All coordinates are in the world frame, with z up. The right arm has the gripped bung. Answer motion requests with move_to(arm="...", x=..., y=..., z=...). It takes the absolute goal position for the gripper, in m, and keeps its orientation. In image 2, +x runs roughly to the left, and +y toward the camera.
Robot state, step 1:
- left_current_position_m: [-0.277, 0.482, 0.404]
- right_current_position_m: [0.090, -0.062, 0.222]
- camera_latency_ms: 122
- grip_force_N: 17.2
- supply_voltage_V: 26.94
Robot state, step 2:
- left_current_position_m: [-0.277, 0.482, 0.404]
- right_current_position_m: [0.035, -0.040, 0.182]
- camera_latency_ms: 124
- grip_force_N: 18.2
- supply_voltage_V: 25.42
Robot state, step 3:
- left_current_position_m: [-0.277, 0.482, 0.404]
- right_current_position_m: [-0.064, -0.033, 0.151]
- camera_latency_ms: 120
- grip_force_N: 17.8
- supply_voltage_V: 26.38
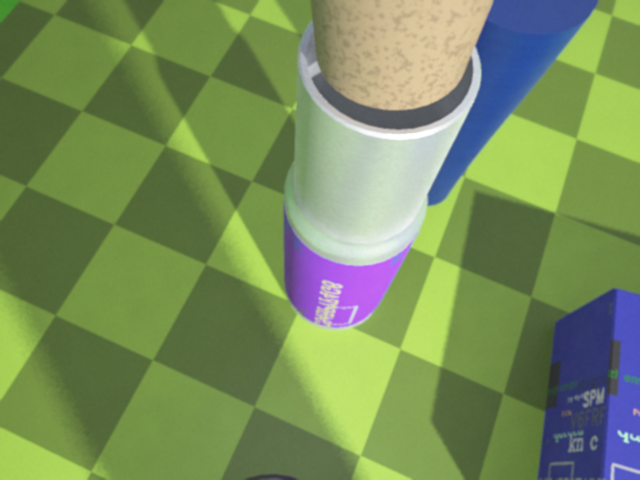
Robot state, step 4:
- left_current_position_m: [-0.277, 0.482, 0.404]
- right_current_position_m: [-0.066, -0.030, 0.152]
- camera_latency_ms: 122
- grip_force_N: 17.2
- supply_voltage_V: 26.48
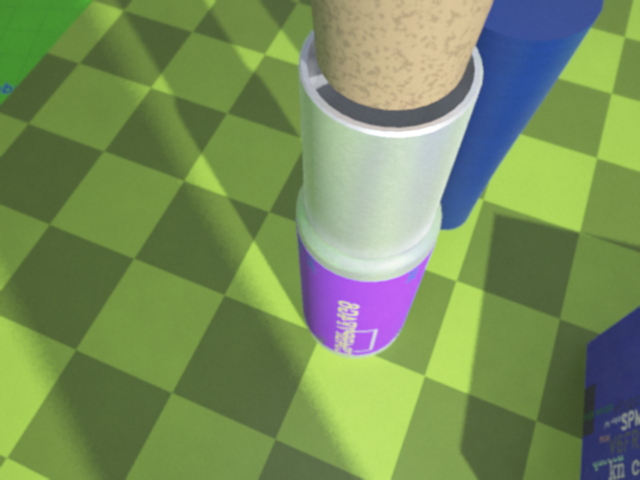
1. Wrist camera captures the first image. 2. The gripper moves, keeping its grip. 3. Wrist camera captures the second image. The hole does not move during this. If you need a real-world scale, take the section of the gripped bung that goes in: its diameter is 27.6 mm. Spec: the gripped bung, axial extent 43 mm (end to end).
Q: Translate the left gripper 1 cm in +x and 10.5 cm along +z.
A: move_to(arm="left", x=-0.267, y=0.482, z=0.509)

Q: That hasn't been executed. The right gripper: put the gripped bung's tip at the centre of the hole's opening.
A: move_to(arm="right", x=-0.066, y=-0.030, z=0.150)

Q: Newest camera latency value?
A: 122 ms
